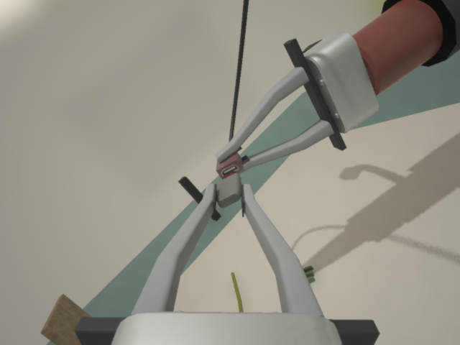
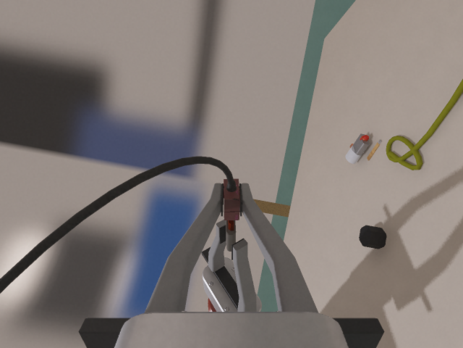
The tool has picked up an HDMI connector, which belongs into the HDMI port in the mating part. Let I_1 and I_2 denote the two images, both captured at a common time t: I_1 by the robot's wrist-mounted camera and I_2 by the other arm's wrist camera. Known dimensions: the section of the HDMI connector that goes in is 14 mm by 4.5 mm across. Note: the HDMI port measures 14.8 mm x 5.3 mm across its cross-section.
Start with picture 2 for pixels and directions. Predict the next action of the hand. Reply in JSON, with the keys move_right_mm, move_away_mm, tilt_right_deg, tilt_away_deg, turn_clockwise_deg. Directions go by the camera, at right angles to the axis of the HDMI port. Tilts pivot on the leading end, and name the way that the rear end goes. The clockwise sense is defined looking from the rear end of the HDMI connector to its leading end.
{"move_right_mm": 0.2, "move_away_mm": 0.0, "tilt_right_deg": 0, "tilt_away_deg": 0, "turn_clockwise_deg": 0}
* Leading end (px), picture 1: [229, 175]
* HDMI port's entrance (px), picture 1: [229, 170]
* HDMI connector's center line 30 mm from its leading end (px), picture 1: [228, 194]
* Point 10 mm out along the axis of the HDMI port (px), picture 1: [229, 175]
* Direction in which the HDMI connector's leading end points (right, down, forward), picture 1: [0.01, -0.48, 0.88]
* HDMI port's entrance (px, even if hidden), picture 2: [231, 209]
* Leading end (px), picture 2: [230, 217]
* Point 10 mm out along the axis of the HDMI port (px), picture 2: [231, 217]
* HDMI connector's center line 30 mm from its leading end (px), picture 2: [230, 238]
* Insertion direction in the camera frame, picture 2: [0.01, -0.74, -0.67]
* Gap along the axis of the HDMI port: 10 mm
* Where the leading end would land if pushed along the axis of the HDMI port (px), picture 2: [230, 209]
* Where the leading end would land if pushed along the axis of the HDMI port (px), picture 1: [229, 170]
